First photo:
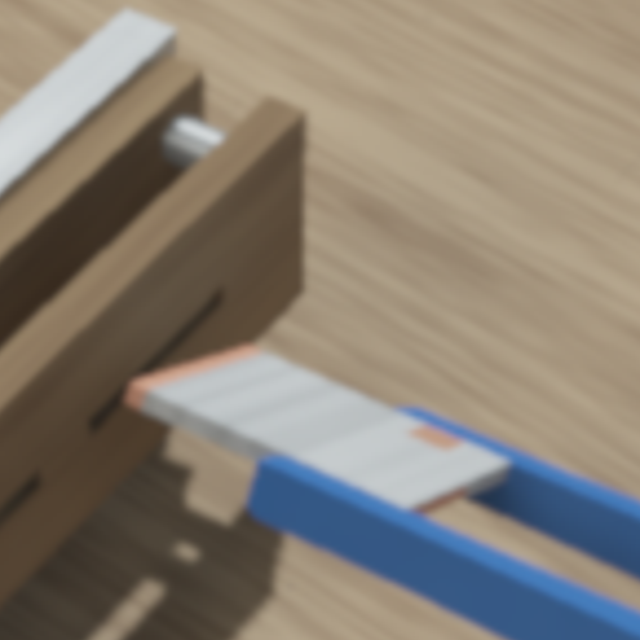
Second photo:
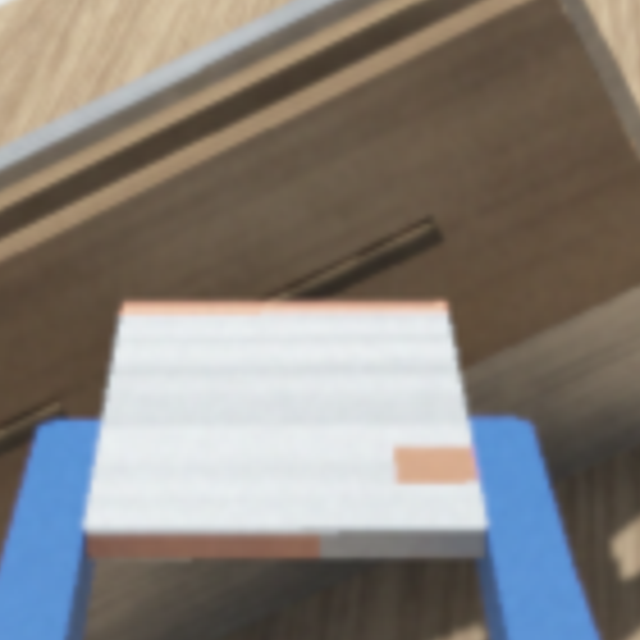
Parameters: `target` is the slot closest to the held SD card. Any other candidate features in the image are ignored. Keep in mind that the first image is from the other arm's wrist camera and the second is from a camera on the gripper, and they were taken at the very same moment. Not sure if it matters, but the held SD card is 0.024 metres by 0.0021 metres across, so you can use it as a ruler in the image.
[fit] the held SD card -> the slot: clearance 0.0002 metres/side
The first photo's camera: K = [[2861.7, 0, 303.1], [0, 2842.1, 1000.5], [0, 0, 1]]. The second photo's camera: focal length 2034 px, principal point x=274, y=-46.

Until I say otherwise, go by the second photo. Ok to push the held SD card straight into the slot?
No. Twist the held SD card 27° anticlockwise, as seen from its rear end. Shift the held SD card 1 mm to the right. Then push it straight in.
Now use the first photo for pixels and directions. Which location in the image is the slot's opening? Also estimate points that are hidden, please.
x=157, y=359
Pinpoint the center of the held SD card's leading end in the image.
x=188, y=372
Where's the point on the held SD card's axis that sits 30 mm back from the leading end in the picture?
x=440, y=486
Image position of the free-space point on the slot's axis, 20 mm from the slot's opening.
x=321, y=433
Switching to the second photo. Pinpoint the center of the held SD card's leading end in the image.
x=284, y=315
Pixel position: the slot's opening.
x=296, y=296
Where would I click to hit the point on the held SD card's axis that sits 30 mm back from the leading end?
x=285, y=526
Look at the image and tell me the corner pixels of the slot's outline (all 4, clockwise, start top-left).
x=150, y=351, x=431, y=215, x=445, y=241, x=165, y=376
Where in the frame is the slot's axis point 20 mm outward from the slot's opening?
x=299, y=420
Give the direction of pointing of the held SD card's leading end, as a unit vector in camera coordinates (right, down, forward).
[0.00, -0.25, 0.97]
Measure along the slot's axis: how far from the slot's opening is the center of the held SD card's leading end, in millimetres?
4 mm
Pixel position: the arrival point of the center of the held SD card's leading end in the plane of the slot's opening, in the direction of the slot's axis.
x=284, y=291
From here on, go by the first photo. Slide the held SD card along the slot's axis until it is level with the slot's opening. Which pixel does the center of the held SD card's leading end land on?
x=153, y=357
